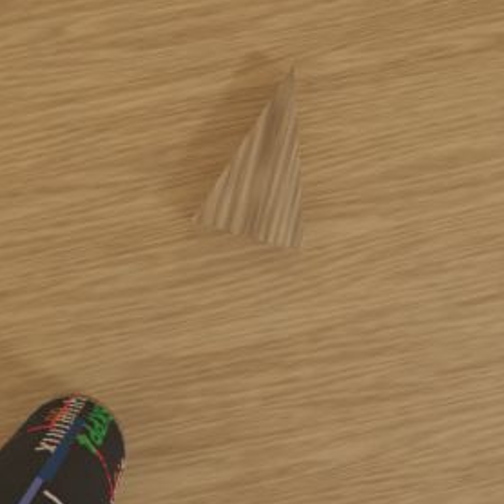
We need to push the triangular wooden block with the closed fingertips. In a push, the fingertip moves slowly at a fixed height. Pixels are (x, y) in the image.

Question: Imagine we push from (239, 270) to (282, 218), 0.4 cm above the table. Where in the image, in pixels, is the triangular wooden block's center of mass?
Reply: (262, 178)

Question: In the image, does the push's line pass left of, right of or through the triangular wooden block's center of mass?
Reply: Right of it

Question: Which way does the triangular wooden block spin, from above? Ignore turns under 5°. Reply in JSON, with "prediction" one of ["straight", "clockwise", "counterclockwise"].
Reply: {"prediction": "counterclockwise"}
